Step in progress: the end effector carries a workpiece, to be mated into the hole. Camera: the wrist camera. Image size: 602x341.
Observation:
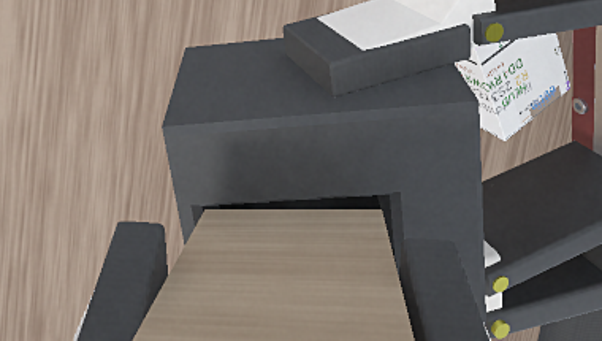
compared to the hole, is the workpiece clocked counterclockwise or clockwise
clockwise
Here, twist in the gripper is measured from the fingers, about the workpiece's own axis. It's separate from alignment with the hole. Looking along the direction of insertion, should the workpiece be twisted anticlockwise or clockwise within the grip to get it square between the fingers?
clockwise
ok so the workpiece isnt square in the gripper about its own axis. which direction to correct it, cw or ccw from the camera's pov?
cw
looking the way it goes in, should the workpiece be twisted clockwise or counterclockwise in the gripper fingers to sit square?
clockwise
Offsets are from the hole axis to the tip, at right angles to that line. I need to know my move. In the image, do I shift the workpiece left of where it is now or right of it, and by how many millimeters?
Right of it, 1.1 mm
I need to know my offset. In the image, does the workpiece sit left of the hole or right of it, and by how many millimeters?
Left of it, 1.1 mm
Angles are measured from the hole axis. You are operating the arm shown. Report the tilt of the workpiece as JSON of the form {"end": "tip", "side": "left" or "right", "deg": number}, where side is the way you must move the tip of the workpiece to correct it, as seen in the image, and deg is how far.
{"end": "tip", "side": "left", "deg": 4}
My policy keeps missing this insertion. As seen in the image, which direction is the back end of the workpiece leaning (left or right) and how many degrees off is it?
Left, 4 degrees
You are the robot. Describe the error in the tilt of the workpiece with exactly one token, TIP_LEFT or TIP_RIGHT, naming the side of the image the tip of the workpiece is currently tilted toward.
TIP_RIGHT
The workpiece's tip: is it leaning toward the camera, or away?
away
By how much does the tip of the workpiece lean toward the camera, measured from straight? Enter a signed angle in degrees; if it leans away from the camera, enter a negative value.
-19°
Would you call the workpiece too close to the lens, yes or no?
Yes
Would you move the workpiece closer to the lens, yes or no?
No
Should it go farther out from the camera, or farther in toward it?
Farther out from the camera, 2.4 mm.
